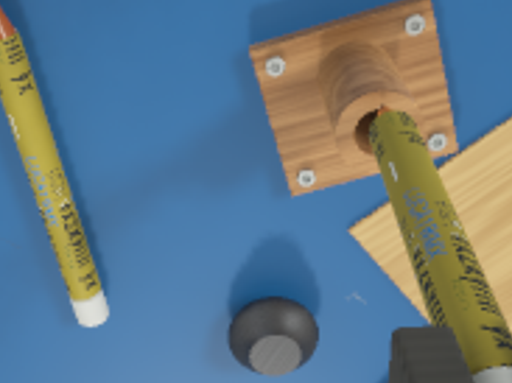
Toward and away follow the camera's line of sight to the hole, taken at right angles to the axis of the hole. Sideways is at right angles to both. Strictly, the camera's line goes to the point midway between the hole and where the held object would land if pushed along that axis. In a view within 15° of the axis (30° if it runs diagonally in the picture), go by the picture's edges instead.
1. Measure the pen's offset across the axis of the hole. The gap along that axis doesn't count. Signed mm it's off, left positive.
-3.0 mm
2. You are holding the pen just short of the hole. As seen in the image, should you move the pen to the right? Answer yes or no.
No
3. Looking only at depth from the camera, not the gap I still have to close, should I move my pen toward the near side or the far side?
Toward the far side.
